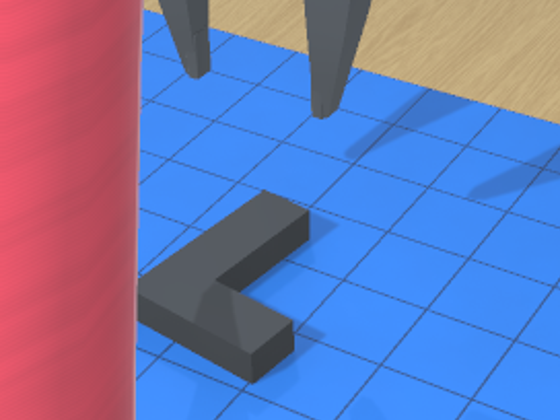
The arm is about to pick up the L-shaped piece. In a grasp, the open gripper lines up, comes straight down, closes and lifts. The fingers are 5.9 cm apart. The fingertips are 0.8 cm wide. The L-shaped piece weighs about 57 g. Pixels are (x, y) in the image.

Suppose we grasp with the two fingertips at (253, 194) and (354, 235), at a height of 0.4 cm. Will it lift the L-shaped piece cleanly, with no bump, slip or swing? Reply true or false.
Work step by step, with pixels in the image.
Way in: clear.
Between the pads: nothing. They close 0.4 cm to the side of it.
Answer: false
